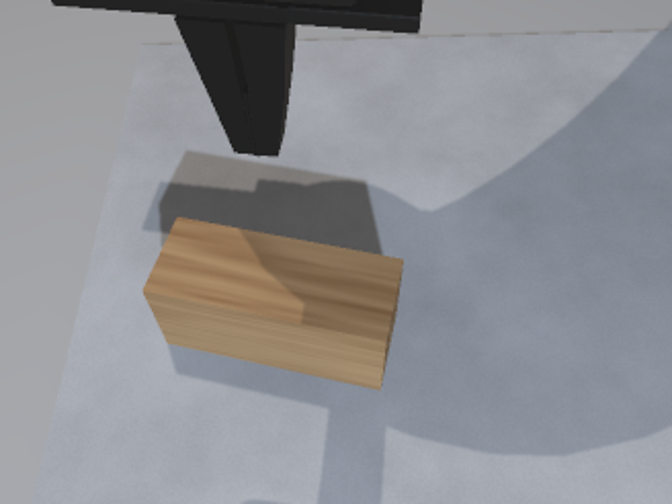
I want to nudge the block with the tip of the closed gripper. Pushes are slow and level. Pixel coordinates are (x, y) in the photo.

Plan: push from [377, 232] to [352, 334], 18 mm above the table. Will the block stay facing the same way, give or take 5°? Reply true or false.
false
